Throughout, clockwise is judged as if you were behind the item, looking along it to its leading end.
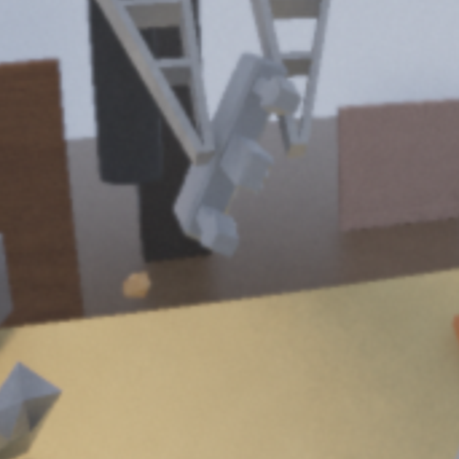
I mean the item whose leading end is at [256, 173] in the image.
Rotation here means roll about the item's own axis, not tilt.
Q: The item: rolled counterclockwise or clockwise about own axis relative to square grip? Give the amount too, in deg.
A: 26.8° counterclockwise
